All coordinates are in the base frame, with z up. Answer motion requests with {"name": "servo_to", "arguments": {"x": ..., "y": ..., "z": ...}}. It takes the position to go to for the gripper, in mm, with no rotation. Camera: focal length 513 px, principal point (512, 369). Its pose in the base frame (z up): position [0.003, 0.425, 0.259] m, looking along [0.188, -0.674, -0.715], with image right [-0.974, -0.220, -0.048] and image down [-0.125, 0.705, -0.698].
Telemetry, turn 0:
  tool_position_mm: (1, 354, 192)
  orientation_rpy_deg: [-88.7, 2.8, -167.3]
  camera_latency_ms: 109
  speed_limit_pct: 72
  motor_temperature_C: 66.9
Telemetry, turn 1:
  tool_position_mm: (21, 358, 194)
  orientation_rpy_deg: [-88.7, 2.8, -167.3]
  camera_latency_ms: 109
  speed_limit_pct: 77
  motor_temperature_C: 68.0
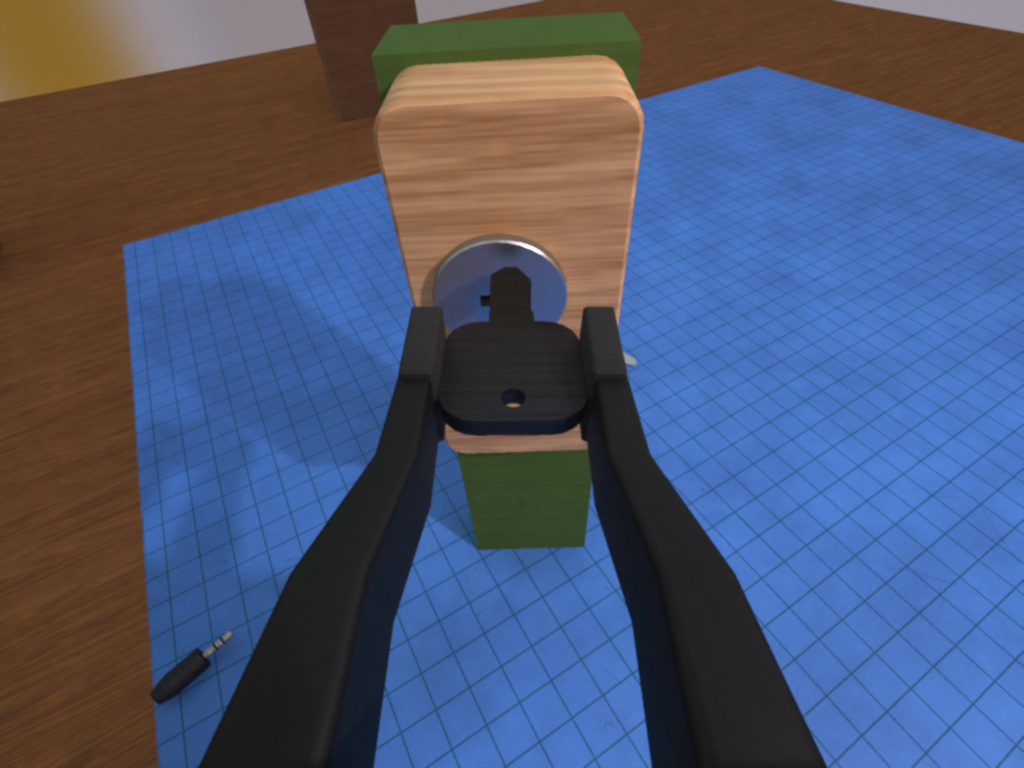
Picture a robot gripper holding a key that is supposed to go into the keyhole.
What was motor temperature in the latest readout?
68.0 C
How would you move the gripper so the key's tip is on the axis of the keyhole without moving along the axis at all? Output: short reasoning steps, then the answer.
Now at (21, 358, 194)
Move by (3, 1, -10)
x: 21 + 3 = 24
y: 358 + 1 = 359
z: 194 - 10 = 184
=> {"name": "servo_to", "arguments": {"x": 24, "y": 359, "z": 184}}
